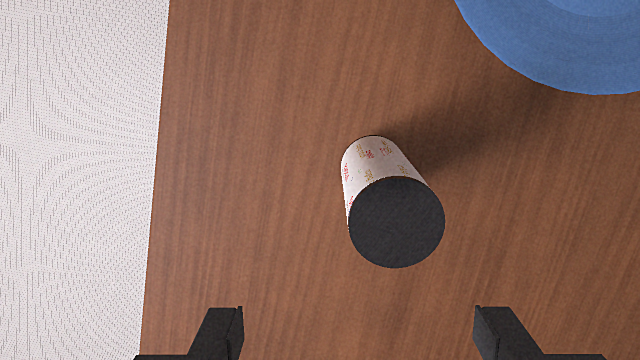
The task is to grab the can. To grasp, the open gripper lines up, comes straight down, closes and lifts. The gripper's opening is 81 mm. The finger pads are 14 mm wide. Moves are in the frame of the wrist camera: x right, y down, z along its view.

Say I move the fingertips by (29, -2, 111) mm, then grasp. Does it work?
No

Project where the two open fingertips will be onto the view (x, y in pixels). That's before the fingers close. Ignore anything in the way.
(323, 258) and (456, 257)

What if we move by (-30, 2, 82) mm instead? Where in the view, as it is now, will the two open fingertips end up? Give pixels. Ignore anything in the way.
(215, 276) and (364, 276)

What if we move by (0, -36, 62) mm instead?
(265, 210) and (428, 208)

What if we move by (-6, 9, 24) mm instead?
(238, 325) and (437, 324)

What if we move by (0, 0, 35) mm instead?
(258, 295) and (445, 294)

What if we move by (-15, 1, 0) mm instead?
(201, 326) and (431, 325)
